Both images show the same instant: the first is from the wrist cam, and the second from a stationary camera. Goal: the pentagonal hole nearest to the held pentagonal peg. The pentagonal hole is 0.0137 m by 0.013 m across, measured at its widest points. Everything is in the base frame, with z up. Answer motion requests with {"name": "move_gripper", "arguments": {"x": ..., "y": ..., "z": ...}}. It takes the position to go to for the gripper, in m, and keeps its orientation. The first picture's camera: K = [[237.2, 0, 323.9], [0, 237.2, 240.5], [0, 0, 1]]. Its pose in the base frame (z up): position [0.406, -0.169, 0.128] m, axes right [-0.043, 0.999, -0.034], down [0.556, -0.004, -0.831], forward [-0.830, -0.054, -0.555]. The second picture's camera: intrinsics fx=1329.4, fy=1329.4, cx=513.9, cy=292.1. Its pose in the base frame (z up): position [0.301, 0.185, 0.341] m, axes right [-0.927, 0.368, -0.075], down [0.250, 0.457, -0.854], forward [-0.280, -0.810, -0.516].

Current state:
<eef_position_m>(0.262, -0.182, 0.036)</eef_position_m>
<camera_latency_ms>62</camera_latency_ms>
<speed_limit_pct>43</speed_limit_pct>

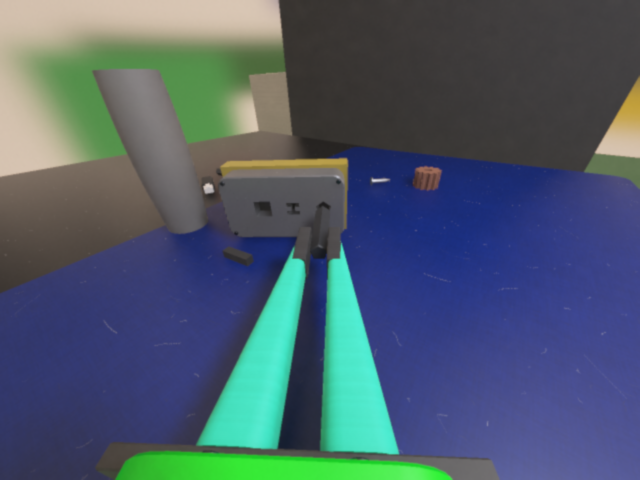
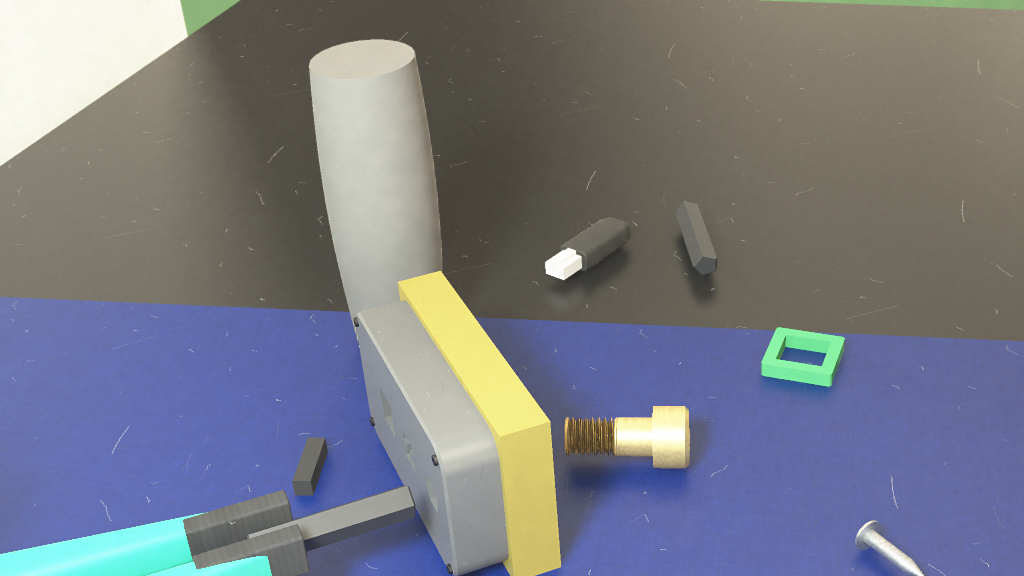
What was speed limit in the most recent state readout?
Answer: 43%

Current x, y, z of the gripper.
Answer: (0.262, -0.182, 0.036)
